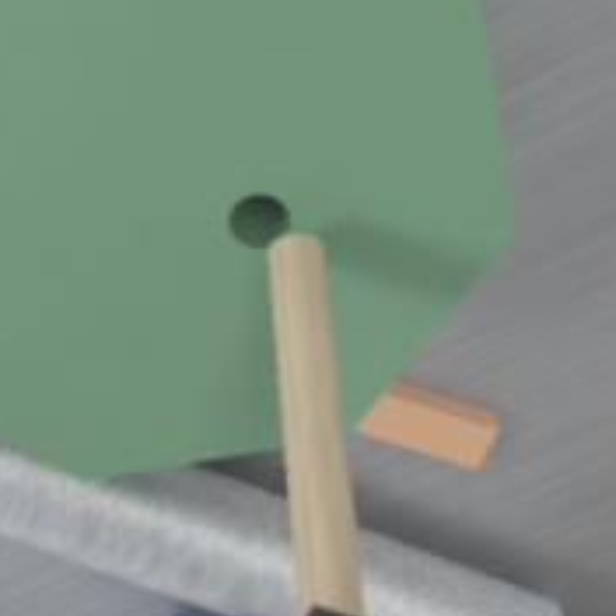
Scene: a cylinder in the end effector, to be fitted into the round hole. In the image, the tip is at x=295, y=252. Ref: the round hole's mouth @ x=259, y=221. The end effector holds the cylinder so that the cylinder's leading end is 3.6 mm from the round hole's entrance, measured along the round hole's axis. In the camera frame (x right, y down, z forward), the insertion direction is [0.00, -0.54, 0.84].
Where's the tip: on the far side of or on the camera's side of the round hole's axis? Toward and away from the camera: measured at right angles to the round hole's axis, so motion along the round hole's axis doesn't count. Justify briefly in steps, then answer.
Tip at x=295, y=252, round hole at x=259, y=221
Gap along the axis ≈ 3.6 mm
Pushed straight in, it lands at x=296, y=236
Its miss has a component of 12.9 px away from the camera
Scale that way ≈ 7.98 px/mm
Offset = 12.9 / 7.98 = 1.6 mm
So: far side
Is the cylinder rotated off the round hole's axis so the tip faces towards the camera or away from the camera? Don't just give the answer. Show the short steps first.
Tip at x=295, y=252
30 mm back along its center line: x=319, y=486
If it were straight, that would be at x=291, y=409
The difference has a component of 88.1 px away from the camera
At about 8.48 px/mm, that's 88.1 / 8.48 = 10.4 mm
Its back end leans asin(10.4 / 30) = 20° that way, so its tip points towards the camera
So: towards
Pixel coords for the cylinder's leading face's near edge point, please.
x=298, y=233
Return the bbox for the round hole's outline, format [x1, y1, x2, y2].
[228, 194, 290, 249]
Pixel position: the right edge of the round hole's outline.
x=290, y=223
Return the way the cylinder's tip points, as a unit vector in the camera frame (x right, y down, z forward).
[-0.09, -0.80, 0.59]
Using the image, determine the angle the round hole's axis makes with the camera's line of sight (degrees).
28
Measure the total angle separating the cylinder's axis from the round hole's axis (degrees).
21
